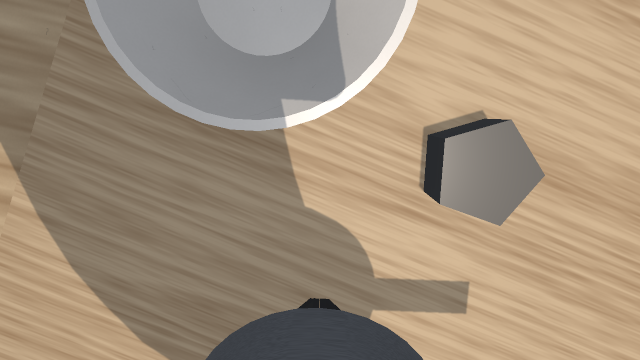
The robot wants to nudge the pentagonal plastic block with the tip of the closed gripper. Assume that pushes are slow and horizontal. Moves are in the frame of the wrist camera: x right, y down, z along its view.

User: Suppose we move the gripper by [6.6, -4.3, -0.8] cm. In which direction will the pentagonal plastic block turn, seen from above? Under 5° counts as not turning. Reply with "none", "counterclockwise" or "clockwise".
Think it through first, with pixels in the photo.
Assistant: The push goes from [319, 306] to [490, 201].
In the photo, it goes mostly right.
The center of mass is at [475, 168].
The push's line passes below the center of mass.
Pushing right, below the center of mass, turns it counterclockwise.
Answer: counterclockwise
